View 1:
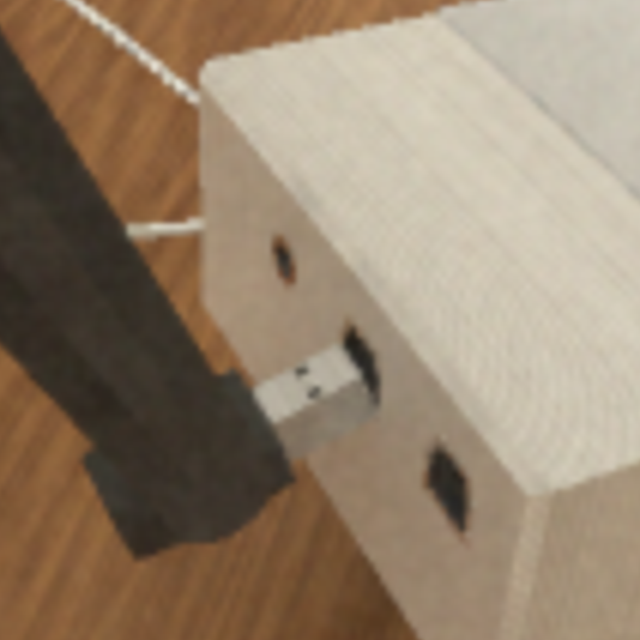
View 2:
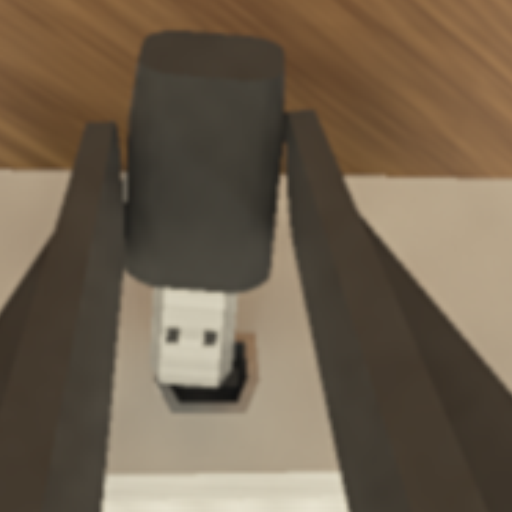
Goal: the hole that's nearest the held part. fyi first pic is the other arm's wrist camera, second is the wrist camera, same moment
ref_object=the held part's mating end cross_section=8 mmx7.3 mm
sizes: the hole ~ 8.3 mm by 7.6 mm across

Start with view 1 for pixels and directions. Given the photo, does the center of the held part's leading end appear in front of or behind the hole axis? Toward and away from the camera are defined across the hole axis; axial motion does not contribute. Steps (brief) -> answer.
View 1: tip at (356,375), hole at (360,364)
View 2: tip at (190,364), hole at (206,372)
Let g be the gap along the axis, d the offset away from view 1's camera, and s the offset downward in view 1
s ≈ 1.2 mm
In view 1 it looks 0.8 mm out along the axis: 0.93 g + 0.37 d = 0.8
In view 2 it looks -1.7 mm across the axis (right is positive): 0.59 d - 0.81 s = -1.7
Solving: g = 1.4 mm, d = -1.2 mm
=> In front

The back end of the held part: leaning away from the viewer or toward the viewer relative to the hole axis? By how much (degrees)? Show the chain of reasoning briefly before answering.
If it were straight, the held part would be seen about 68° from end-on
It's seen about 82° from end-on
Its back end leans 82 - 68 = 14° away from the viewer, so its tip points toward the viewer
=> 14° away

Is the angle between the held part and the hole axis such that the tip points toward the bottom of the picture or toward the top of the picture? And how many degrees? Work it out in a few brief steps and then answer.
Tip at (356,375)
30 mm back along its center line: (130,497)
If it were straight, that would be at (115,444)
The difference has a component of 56.4 px toward the bottom of the picture
At about 8.77 px/mm, that's 56.4 / 8.77 = 6.4 mm
Its back end leans asin(6.4 / 30) = 12° that way, so its tip points toward the top of the picture
=> 12° up

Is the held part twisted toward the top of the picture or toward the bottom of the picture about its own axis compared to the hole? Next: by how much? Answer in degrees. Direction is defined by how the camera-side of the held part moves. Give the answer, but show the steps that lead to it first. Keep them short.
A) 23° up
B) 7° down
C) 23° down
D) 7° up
Across its tip, its midline runs from (340,352) to (372,399)
Matched to the hole, that would run from (341,354) to (371,397)
So it's rolled about 7° toward the bottom of the picture
=> B
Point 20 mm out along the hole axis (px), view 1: (203,408)
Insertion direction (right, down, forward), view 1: [0.94, -0.25, 0.23]
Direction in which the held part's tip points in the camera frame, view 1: [0.88, -0.47, 0.01]
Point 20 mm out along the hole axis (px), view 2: (223,238)
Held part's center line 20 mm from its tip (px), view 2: (203,184)
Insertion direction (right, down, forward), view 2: [-0.11, 0.73, 0.68]
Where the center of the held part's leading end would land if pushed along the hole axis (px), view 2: (189,372)
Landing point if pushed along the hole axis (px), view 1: (366,372)
